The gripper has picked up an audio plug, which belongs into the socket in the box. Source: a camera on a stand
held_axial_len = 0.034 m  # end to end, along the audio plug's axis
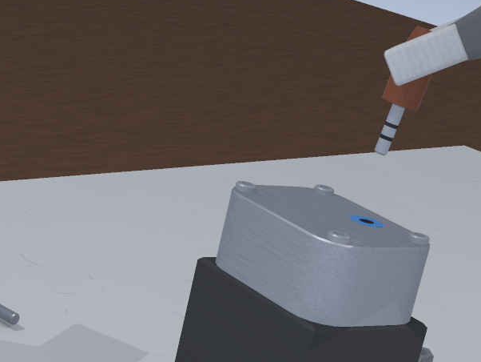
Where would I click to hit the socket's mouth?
(366, 221)
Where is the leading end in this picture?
(379, 154)
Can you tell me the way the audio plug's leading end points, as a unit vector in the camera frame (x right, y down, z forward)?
[-0.35, 0.91, 0.23]
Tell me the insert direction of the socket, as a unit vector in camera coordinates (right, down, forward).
[-0.22, 0.93, 0.29]
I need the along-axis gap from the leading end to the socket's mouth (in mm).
18.5 mm
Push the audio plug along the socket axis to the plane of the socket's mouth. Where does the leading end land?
(362, 220)
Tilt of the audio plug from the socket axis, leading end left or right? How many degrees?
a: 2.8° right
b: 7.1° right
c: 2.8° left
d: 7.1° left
d
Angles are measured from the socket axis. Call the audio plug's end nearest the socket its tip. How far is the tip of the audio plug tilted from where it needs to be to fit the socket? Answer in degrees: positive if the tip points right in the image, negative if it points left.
-7.1°
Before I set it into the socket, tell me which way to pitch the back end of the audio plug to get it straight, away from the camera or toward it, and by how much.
Toward the camera by 3.9°
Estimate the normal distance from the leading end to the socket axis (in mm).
1.1 mm
